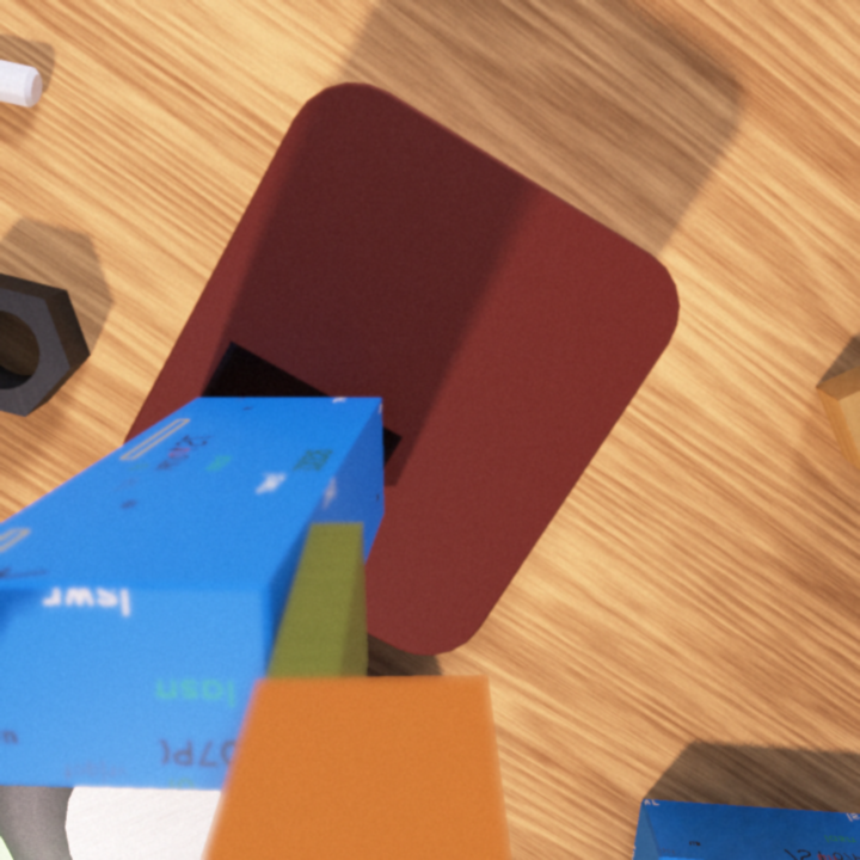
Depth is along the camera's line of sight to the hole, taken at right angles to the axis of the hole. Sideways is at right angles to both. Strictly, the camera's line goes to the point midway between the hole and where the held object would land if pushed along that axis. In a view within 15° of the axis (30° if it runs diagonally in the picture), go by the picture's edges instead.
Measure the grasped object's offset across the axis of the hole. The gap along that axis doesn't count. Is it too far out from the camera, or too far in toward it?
Too far out from the camera, 1.2 mm.

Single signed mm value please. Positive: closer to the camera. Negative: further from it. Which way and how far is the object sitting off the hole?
-1.2

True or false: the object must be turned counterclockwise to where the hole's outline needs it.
False

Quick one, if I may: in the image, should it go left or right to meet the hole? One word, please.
left

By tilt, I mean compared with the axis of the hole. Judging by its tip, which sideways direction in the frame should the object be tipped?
Left

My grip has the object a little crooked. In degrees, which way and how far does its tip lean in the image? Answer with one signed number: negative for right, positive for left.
-5°
